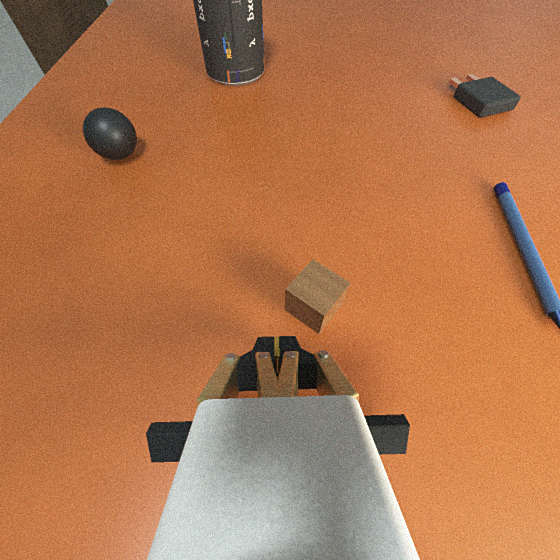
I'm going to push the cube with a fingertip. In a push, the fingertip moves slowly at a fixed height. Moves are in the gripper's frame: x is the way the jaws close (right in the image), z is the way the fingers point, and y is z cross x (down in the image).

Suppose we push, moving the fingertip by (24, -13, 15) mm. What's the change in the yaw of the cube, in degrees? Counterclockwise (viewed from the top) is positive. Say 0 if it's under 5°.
32

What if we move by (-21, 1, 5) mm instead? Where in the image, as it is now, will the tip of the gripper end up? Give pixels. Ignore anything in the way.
(239, 345)

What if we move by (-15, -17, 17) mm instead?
(249, 307)
